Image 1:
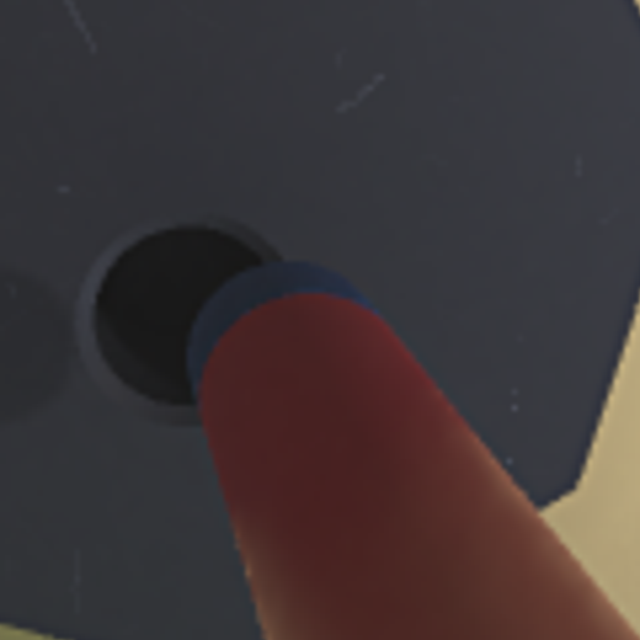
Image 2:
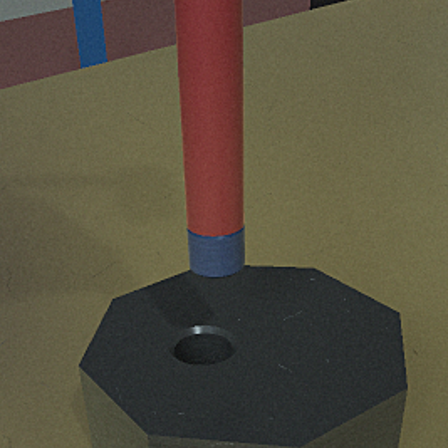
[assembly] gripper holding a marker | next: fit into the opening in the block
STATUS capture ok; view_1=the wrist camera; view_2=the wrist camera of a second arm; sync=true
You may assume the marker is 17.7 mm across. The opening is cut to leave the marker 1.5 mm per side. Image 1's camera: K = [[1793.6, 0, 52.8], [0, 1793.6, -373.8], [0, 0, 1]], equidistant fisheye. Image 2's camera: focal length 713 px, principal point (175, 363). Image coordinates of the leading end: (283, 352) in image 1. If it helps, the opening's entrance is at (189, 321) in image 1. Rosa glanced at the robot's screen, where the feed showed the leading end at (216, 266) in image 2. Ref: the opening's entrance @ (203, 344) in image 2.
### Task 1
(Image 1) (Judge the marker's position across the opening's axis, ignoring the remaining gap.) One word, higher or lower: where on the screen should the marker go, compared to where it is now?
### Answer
lower
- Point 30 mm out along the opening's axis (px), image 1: (213, 394)
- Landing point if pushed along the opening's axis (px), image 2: (219, 352)
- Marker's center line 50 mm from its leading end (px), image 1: (381, 539)
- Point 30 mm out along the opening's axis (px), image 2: (199, 269)
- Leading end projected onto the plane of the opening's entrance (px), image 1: (244, 276)
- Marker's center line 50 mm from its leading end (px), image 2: (211, 105)
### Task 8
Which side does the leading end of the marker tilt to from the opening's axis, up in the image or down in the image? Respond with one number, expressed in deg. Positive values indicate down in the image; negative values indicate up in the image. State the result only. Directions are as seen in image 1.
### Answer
0
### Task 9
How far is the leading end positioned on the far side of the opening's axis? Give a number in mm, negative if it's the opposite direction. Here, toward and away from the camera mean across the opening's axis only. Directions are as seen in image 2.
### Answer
-5
